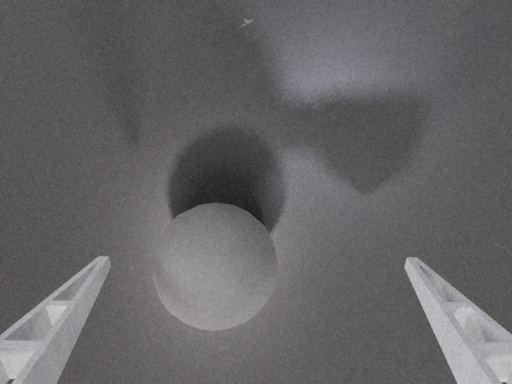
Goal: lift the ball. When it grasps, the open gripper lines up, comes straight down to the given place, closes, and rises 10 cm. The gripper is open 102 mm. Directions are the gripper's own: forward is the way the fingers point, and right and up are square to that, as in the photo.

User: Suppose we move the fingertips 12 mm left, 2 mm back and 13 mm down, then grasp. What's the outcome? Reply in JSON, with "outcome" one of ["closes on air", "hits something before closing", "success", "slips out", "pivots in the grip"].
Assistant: {"outcome": "slips out"}
